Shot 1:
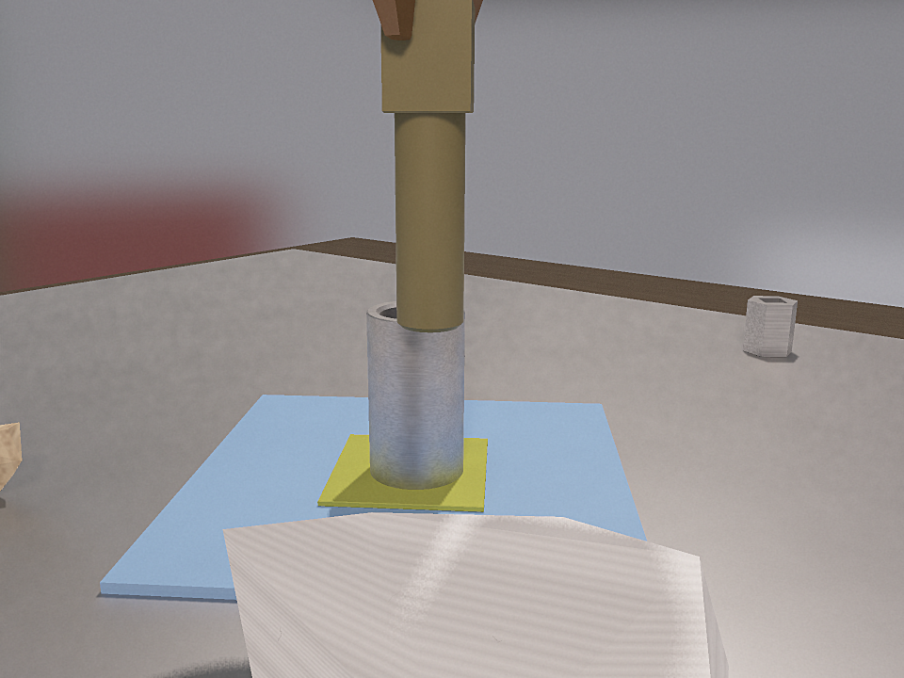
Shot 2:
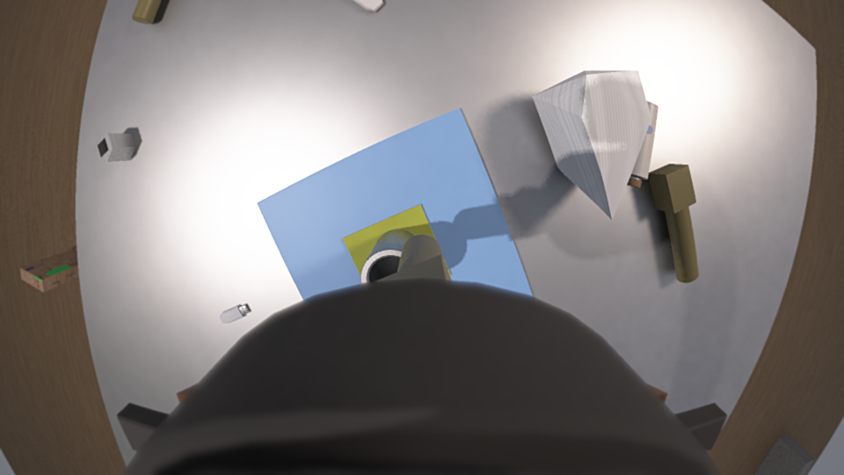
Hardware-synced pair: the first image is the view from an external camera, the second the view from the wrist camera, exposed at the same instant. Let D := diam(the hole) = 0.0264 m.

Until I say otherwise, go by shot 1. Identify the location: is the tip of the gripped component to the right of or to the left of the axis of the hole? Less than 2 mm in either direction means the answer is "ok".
right

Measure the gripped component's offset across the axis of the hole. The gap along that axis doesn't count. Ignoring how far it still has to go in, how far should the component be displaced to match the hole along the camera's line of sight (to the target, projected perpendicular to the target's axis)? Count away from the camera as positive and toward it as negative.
+22.8 mm

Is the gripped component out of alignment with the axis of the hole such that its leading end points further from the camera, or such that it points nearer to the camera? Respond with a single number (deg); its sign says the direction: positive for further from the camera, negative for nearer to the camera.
0

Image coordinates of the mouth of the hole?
(415, 310)

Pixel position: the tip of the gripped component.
(430, 325)

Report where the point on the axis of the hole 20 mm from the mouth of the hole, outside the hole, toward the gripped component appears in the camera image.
(415, 255)

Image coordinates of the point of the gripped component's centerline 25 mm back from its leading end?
(430, 251)

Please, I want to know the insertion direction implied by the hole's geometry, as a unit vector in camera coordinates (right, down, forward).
[0.00, 0.96, 0.26]

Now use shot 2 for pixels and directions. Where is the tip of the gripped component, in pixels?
(421, 253)

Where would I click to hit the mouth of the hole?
(391, 279)

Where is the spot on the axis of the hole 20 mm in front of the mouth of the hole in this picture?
(388, 291)

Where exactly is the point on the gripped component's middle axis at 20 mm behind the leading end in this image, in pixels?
(421, 263)

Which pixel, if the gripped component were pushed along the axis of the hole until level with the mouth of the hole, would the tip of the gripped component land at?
(421, 253)

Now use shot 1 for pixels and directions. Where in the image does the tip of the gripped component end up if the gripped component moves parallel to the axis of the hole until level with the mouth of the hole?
(430, 325)
